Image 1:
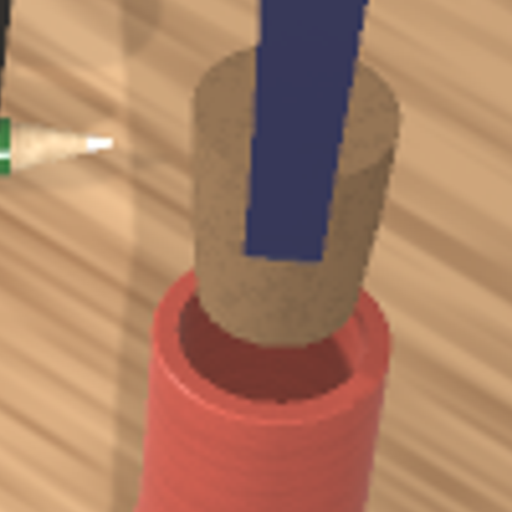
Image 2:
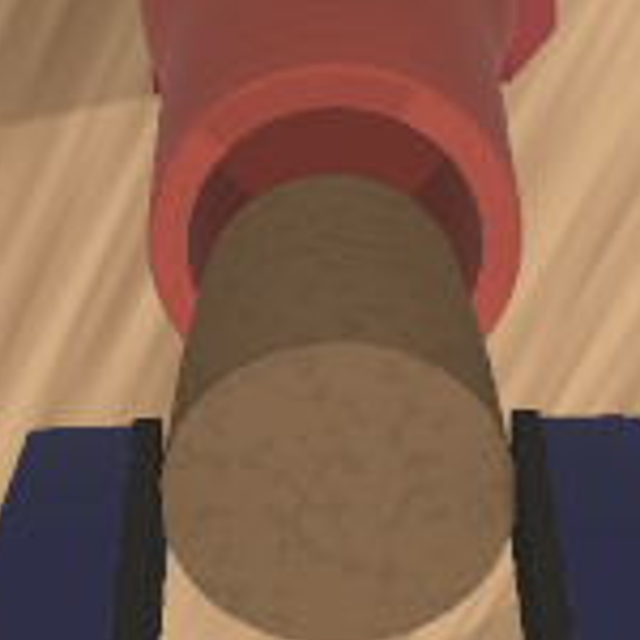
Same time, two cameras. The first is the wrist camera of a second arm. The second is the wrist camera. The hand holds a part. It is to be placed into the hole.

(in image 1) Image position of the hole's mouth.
(272,332)
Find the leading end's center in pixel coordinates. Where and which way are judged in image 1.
(277,287)
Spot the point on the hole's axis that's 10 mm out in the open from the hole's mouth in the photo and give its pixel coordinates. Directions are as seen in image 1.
(279,273)
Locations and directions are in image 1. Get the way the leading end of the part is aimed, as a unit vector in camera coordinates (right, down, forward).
[-0.09, 0.74, 0.67]
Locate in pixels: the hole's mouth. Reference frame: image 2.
(335,249)
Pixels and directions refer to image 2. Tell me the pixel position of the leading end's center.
(332,295)
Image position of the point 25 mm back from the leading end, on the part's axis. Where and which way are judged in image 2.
(337,478)
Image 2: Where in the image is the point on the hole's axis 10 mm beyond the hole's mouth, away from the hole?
(336,312)
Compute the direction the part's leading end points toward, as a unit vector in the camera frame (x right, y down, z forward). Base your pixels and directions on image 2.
[-0.02, -0.65, 0.76]
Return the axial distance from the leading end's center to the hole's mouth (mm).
7.3 mm
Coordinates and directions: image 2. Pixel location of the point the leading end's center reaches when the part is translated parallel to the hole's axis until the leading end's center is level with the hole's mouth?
(331,249)
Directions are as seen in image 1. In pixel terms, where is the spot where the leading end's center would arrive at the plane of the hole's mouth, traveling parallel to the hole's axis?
(272,331)
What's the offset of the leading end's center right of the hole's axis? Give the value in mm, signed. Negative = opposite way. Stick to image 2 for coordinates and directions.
-0.3
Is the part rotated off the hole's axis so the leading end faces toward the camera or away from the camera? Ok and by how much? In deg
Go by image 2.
0°
